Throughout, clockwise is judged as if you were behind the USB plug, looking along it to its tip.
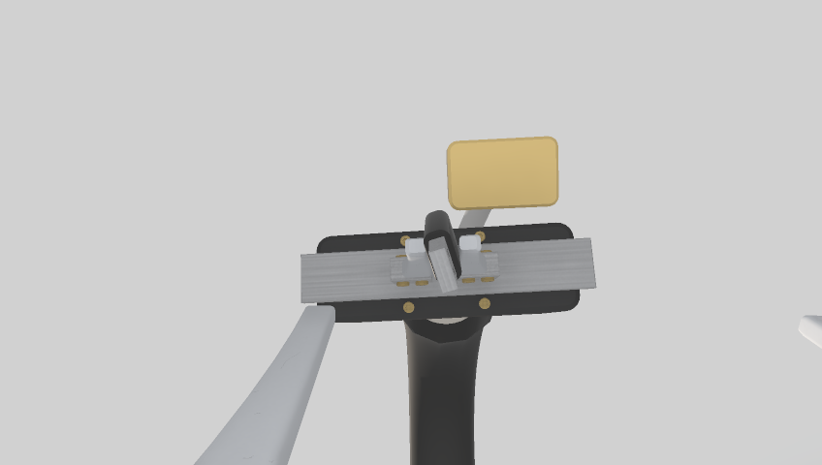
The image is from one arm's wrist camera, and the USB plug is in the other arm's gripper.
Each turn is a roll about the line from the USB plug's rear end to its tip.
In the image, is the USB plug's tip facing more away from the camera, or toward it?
Toward
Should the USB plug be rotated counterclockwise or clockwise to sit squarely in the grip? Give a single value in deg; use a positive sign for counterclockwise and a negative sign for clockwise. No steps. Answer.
14
